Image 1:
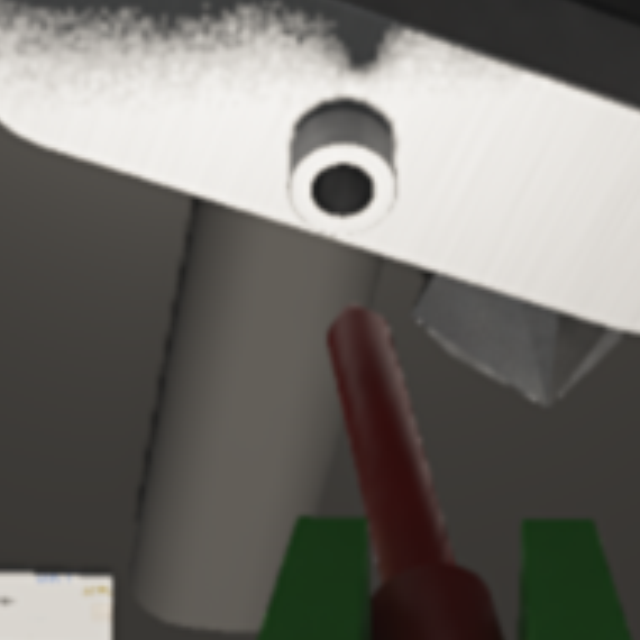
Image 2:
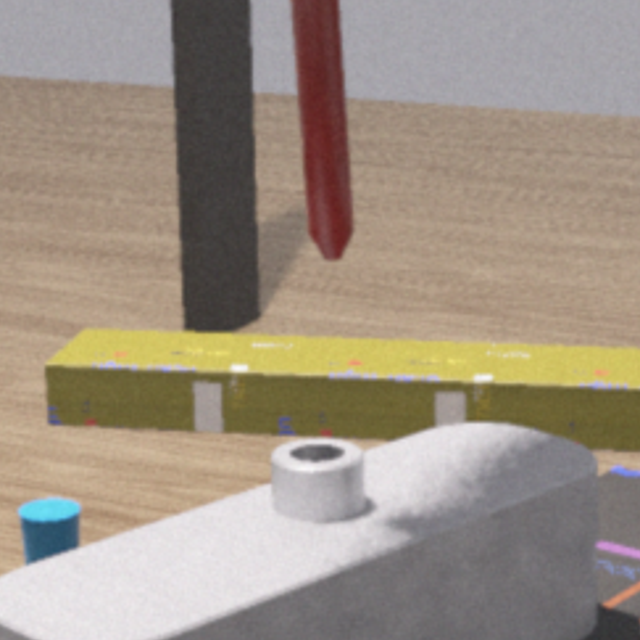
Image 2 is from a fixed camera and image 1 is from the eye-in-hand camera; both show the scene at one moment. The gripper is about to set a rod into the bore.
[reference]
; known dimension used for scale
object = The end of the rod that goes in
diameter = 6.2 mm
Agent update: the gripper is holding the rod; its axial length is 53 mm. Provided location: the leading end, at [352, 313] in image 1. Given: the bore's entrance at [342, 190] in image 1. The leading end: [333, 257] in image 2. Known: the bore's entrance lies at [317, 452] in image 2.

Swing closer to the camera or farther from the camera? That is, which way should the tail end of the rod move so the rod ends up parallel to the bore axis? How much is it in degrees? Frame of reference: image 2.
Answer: 7° farther
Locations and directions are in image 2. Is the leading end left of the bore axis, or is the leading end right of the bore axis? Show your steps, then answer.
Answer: Leading end at [333, 257], bore at [317, 452]
Gap along the axis ≈ 27.6 mm
Pushed straight in, it lands at [337, 456]
Its miss has a component of 19.5 px right
Scale that way ≈ 7.34 px/mm
Offset = 19.5 / 7.34 = 2.7 mm
Answer: Right
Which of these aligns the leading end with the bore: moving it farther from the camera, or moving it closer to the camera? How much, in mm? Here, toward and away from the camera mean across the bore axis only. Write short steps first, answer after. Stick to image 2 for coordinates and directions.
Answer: Image 2: leading end at [333, 257], bore at [317, 452]
Image 1: leading end at [352, 313], bore at [342, 190]
Let g be the gap along the axis, d the offset away from image 2's camera, and s the offset to the right in image 2
s ≈ 2.7 mm
In image 2 it looks 25.6 mm out along the axis: 0.95 g + 0.32 d = 25.6
In image 1 it looks 0.5 mm across the axis (right is positive): -0.92 d - 0.39 s = 0.5
Solving: g = 27.5 mm, d = -1.7 mm
Answer: 1.7 mm farther
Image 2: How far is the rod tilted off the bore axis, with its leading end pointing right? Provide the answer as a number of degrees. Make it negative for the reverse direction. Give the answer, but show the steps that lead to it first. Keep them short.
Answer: Leading end at [333, 257]
30 mm back along its center line: [317, 36]
If it were straight, that would be at [328, 30]
The difference has a component of 11.2 px left
At about 7.83 px/mm, that's 11.2 / 7.83 = 1.4 mm
Its tail end leans asin(1.4 / 30) = 3° that way, so its leading end points right
Answer: 3
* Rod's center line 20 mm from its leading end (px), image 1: [386, 446]
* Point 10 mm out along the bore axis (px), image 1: [344, 239]
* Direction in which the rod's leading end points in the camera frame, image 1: [-0.18, -0.51, 0.84]
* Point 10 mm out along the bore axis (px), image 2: [315, 382]
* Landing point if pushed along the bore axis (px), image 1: [346, 167]
